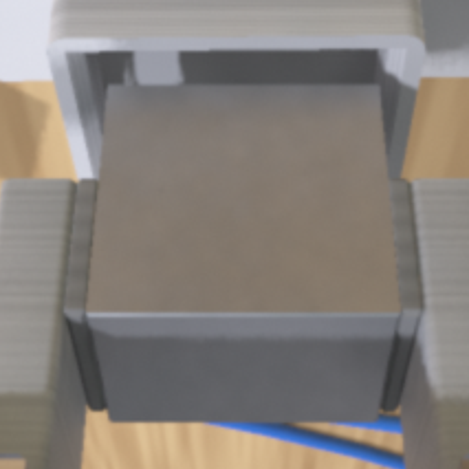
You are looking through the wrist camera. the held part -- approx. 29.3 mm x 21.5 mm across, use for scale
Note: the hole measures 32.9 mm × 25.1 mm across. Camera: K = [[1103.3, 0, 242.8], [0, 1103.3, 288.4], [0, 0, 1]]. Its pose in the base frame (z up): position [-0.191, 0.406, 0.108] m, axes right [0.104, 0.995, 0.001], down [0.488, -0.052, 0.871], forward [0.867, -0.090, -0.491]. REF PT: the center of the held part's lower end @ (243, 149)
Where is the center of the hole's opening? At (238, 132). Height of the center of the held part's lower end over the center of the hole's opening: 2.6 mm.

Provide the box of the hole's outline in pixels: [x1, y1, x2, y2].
[83, 59, 389, 194]
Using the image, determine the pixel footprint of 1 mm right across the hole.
8.5
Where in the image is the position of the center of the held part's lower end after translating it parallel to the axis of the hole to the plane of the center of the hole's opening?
(243, 131)
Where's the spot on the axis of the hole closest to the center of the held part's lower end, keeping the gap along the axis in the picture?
(237, 150)
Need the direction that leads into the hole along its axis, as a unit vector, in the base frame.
[0.00, 0.00, -1.00]
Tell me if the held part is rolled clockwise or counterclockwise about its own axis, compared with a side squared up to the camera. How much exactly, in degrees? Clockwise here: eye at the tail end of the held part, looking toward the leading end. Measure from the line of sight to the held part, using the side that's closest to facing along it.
0°
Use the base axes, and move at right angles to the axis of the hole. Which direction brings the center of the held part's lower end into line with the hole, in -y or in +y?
-y
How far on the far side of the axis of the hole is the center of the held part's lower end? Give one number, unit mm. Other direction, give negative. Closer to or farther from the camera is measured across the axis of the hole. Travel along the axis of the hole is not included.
0
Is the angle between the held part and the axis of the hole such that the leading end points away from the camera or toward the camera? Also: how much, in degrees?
Away, 5°
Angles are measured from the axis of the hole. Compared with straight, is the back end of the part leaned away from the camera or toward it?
Toward the camera
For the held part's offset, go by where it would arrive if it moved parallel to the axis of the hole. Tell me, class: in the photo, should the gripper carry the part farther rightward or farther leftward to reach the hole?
It should carry it farther leftward.
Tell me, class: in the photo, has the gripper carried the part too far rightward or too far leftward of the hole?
It has carried it too far rightward.
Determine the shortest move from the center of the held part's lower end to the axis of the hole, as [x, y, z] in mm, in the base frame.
[0.1, -0.6, 0.0]
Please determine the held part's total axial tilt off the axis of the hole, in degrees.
5°
